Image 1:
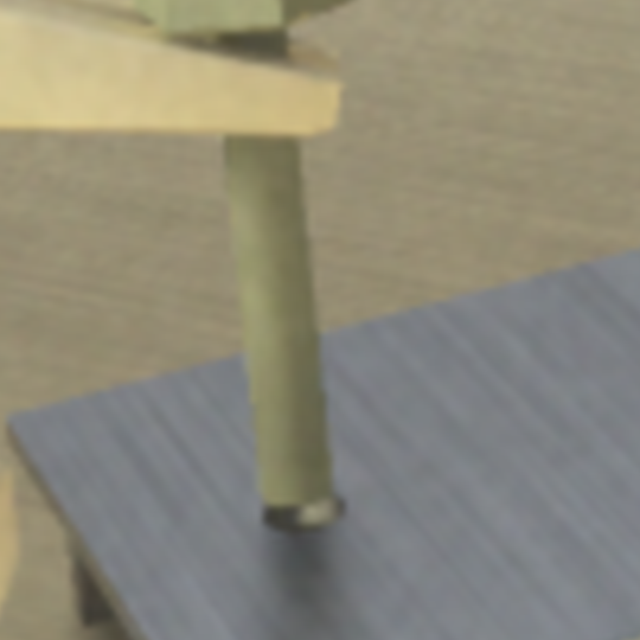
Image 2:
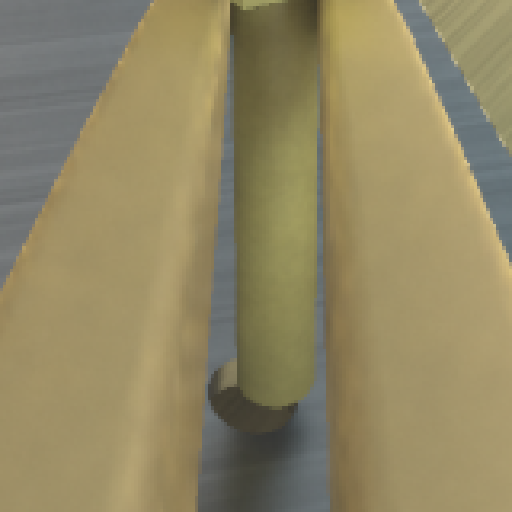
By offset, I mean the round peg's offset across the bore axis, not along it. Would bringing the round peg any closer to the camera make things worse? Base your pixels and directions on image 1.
Yes
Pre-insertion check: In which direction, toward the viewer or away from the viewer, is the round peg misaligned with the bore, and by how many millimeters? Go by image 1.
Toward the viewer, 1.4 mm
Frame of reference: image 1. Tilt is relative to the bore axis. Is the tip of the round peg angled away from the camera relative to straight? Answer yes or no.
no
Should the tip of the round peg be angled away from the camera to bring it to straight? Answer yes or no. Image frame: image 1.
yes
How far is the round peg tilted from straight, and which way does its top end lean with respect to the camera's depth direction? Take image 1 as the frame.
7.4 degrees, top end away from the camera
